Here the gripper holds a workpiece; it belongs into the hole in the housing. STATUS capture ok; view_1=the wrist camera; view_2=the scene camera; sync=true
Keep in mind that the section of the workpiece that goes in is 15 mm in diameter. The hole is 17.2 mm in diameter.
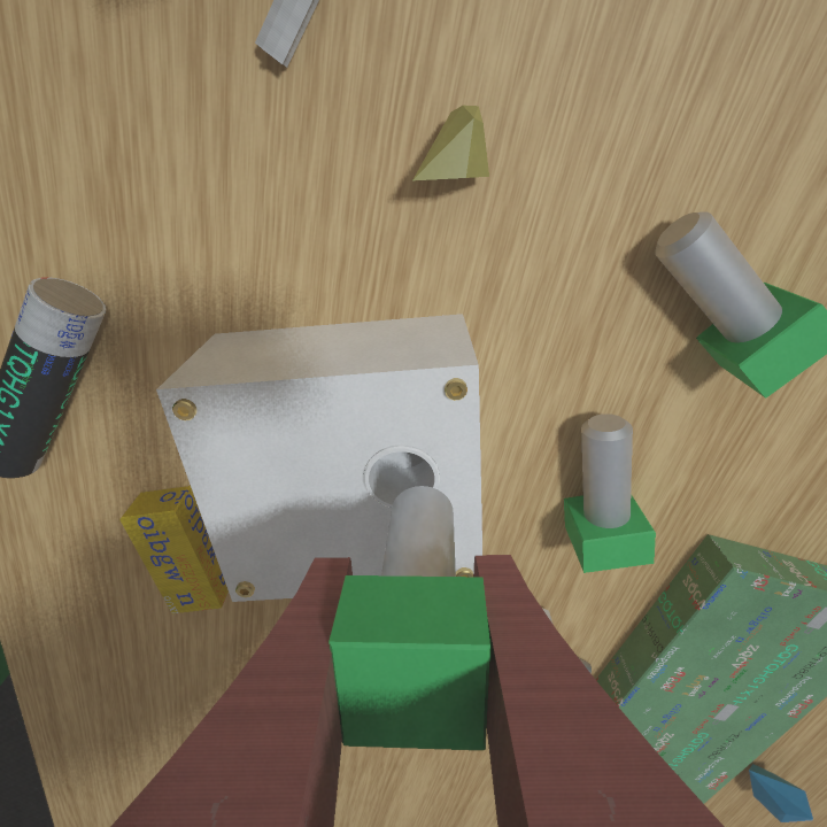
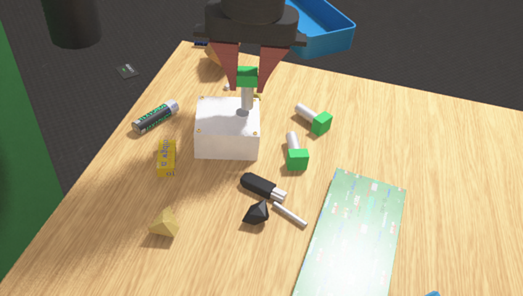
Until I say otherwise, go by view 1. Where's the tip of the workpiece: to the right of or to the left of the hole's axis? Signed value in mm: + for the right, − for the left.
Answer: 5.3

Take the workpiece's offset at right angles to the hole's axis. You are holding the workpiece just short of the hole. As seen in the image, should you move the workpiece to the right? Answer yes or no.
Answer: No

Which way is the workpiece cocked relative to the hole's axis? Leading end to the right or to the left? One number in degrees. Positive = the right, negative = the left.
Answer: 3

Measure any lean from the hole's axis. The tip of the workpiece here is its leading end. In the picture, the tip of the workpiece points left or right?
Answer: right

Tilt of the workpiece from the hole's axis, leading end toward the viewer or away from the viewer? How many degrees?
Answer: Away, 4°

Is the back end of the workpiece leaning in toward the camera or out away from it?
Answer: toward

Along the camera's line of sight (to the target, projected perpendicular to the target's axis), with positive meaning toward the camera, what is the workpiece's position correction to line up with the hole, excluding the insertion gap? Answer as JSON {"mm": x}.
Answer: {"mm": 2.3}

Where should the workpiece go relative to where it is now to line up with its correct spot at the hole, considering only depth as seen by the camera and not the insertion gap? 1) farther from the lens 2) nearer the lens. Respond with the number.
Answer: 2
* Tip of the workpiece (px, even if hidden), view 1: (422, 507)
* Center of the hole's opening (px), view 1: (401, 479)
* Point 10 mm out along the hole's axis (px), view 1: (401, 504)
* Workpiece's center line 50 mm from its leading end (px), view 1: (411, 694)
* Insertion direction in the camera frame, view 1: [0.00, -0.47, 0.88]
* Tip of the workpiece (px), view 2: (247, 108)
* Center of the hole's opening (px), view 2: (242, 112)
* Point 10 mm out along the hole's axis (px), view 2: (242, 105)
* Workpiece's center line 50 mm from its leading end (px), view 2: (247, 71)
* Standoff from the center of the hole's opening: 8.5 mm
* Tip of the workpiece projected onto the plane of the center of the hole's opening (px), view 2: (246, 113)
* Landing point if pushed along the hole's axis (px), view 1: (422, 486)

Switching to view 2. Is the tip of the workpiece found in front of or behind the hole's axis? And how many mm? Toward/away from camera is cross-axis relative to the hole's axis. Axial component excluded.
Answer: In front, 2.5 mm
